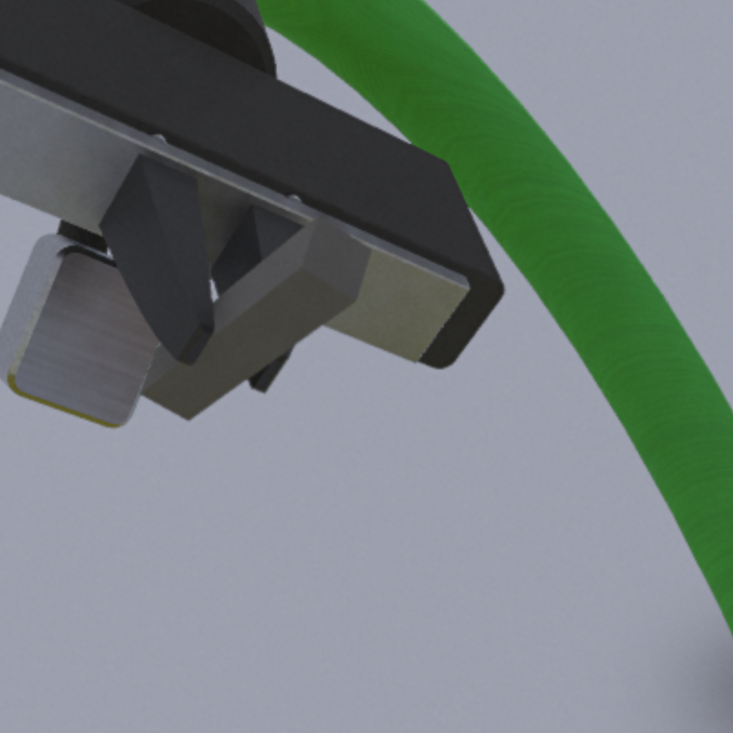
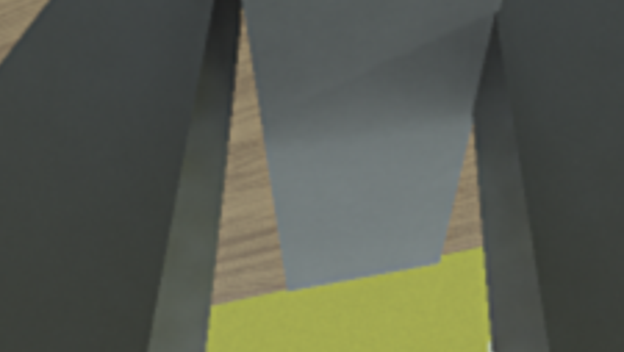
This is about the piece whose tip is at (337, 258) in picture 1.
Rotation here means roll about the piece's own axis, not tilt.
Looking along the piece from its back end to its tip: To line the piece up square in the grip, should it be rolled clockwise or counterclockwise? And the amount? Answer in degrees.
Clockwise, 10.2°
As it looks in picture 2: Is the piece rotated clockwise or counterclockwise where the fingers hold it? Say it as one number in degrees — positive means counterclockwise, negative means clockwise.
10.2
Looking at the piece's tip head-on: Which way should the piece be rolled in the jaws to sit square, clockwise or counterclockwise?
Counterclockwise
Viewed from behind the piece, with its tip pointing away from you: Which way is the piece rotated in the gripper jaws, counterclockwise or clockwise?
Counterclockwise
